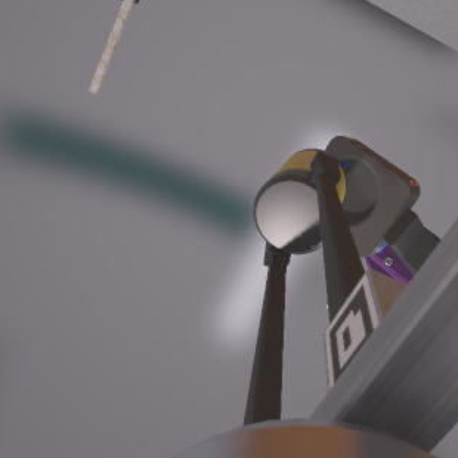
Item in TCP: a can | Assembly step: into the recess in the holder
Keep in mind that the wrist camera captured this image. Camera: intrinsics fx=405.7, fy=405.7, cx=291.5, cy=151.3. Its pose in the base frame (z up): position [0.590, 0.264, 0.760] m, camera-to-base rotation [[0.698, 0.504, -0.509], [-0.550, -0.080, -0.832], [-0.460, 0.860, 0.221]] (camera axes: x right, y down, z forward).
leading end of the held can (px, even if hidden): (314, 179)
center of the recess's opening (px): (346, 190)
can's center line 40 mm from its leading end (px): (297, 208)
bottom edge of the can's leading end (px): (315, 206)
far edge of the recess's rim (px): (318, 190)
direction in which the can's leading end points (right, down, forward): [0.22, -0.22, 0.95]
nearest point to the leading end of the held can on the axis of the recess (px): (330, 191)
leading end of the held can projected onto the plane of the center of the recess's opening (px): (331, 180)

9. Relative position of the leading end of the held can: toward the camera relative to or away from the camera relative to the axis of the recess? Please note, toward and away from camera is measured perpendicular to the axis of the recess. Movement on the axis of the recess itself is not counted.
away

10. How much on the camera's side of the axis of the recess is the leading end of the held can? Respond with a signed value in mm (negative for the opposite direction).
-8.9

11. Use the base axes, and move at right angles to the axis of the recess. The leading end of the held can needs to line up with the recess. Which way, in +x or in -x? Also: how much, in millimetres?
+x, 10.5 mm

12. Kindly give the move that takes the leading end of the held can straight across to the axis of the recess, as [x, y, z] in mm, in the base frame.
[10.5, 0.0, -0.2]

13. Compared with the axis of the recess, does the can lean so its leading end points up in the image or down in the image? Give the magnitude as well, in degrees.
up, 17 degrees

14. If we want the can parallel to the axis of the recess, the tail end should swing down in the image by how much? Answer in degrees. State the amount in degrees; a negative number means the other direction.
-17

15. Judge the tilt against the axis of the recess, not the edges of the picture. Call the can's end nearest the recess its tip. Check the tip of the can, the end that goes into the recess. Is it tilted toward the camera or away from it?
Away from it

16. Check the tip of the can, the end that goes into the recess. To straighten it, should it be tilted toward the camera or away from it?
Toward the camera

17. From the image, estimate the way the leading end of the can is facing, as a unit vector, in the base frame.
[-0.44, -0.89, -0.08]

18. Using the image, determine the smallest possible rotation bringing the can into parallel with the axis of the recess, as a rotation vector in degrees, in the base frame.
[-4, 0, 26]
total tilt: 27 degrees
